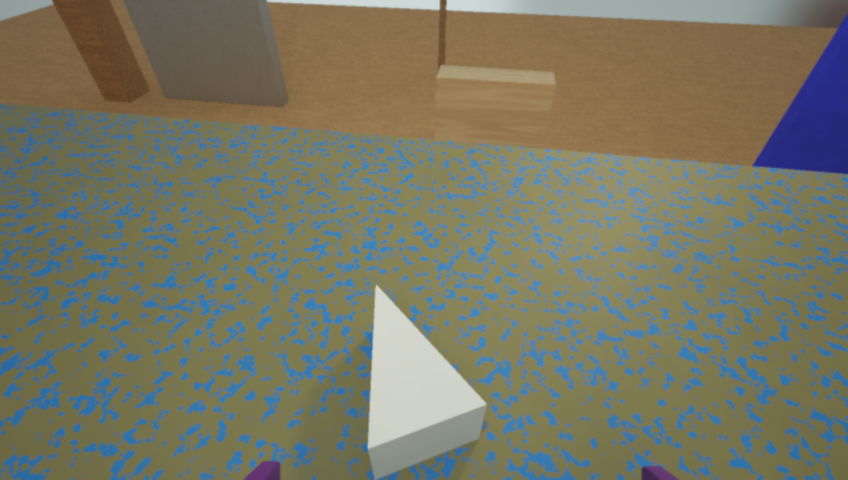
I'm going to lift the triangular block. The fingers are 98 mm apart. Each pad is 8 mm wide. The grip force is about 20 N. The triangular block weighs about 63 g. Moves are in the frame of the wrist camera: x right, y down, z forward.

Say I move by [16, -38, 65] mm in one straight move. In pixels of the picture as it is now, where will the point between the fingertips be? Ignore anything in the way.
[484, 301]

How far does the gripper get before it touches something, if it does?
All the way

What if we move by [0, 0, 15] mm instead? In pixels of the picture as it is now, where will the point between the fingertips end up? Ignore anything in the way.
[456, 450]

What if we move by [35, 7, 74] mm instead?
[522, 399]
